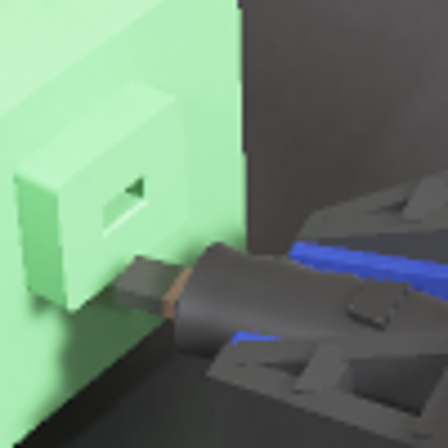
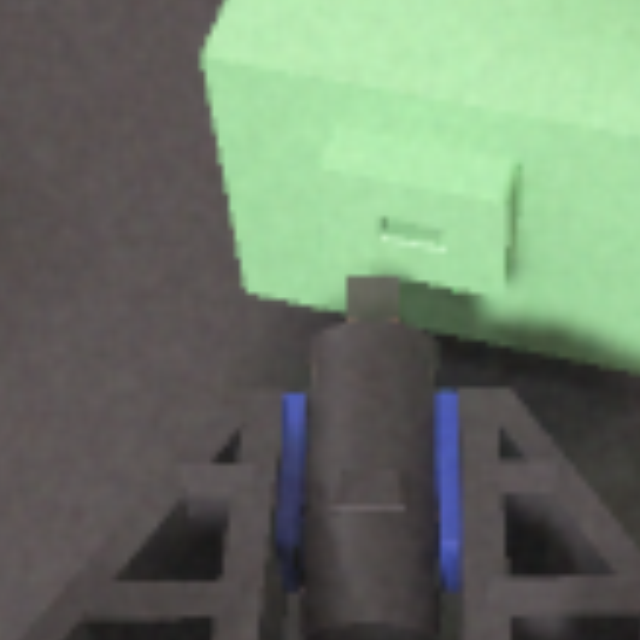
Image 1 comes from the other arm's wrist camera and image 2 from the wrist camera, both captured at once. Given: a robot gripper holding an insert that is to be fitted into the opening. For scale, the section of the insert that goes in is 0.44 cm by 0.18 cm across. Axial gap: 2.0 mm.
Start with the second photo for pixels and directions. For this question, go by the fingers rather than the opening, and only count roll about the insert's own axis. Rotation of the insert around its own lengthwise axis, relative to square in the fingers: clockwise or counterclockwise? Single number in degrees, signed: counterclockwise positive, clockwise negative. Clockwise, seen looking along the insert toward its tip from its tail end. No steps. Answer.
0

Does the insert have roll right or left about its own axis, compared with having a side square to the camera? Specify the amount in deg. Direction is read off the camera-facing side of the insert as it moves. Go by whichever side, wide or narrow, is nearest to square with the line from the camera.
Hard to tell from this view: probably between 36° left and 7° right. I'd look again from closer, or from another side.

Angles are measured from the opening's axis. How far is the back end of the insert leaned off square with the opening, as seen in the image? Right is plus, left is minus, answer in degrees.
14°

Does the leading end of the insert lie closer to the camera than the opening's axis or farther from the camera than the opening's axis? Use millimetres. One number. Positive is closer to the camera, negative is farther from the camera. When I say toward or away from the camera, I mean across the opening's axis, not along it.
-5

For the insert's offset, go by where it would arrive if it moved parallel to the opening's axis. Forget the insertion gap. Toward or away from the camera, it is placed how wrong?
Too far away from the camera

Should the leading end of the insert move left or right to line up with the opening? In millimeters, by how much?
Right, 2 mm

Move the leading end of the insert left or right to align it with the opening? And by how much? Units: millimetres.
Right, 2 mm

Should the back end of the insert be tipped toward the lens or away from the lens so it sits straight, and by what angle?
Away from the lens, 4°

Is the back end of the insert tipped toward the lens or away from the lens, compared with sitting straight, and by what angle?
Toward the lens, 4°

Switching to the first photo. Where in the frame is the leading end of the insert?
(124, 278)

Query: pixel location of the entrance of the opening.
(125, 204)

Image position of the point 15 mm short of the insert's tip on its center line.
(296, 322)

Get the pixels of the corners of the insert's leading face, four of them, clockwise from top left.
(135, 254), (137, 271), (113, 303), (112, 286)

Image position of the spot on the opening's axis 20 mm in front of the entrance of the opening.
(324, 300)

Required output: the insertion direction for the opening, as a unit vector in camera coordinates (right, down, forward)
[-0.82, -0.41, 0.40]

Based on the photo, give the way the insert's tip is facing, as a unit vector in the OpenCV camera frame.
[-0.94, -0.25, 0.25]

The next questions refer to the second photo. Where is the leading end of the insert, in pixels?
(374, 282)

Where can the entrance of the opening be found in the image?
(412, 234)

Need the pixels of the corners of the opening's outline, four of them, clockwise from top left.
(382, 219), (442, 231), (443, 249), (383, 237)

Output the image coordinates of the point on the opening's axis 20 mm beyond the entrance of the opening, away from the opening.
(345, 444)

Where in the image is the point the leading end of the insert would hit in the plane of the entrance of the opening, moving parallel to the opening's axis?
(380, 263)

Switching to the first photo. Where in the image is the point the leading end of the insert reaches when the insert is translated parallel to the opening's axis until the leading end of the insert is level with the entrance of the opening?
(105, 269)
